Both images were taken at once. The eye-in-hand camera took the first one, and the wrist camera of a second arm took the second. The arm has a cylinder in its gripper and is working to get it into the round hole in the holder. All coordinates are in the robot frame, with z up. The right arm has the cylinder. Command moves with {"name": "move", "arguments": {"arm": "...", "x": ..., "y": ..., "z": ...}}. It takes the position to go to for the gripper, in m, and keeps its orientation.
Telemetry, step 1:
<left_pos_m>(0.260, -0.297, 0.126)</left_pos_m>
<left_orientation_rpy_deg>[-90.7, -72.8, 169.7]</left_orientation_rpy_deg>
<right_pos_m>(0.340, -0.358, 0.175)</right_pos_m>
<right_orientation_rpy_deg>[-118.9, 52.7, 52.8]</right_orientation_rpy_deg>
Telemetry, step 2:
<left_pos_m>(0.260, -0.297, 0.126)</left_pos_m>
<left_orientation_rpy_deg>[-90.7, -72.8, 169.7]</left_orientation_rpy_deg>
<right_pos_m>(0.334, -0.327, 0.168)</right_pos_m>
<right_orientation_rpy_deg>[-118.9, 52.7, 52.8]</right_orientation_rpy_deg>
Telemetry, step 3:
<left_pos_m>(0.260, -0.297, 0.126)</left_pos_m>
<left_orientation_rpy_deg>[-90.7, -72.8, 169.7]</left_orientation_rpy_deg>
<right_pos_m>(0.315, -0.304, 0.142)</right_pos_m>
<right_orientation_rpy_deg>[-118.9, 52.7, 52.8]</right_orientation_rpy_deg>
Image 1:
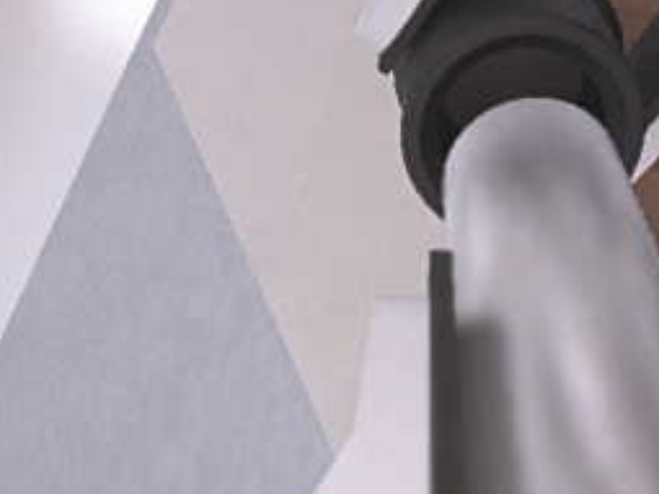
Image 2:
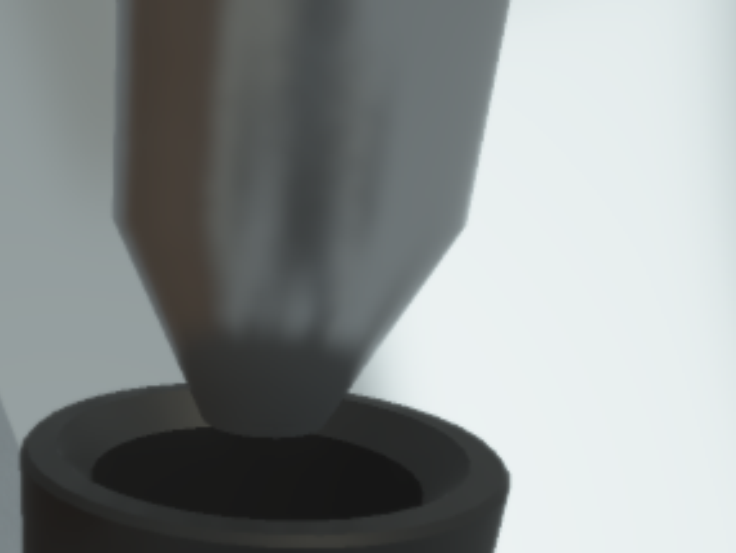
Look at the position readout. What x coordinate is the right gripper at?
0.315 m

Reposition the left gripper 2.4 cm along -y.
{"name": "move", "arguments": {"arm": "left", "x": 0.260, "y": -0.321, "z": 0.126}}
